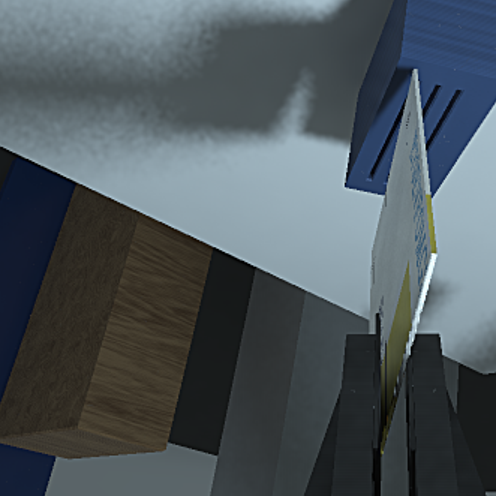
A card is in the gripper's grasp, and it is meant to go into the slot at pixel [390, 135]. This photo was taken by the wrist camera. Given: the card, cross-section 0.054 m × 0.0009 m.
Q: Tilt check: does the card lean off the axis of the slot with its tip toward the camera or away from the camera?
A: away
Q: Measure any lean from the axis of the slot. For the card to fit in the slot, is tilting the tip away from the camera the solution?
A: No
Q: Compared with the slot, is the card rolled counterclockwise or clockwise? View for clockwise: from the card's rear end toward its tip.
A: counterclockwise
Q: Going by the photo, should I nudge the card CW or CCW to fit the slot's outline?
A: Nudge it 4° CW.
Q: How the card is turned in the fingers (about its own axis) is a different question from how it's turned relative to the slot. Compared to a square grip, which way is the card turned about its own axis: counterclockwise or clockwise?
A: clockwise
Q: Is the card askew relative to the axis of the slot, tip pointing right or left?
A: left
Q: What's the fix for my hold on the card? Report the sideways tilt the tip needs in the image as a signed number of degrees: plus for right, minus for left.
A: 3°
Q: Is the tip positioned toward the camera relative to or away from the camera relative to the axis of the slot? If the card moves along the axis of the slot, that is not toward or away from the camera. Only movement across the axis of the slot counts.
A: toward
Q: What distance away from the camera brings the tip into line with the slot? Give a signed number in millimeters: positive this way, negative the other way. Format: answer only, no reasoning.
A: 10.0
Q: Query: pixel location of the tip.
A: (393, 165)
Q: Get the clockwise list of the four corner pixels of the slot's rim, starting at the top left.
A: (413, 82), (418, 84), (371, 179), (367, 178)
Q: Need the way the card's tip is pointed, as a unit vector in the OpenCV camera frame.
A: [0.02, -0.44, 0.90]
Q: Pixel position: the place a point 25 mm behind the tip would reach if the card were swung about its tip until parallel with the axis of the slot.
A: (383, 252)
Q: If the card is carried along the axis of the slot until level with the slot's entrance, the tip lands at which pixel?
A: (398, 116)
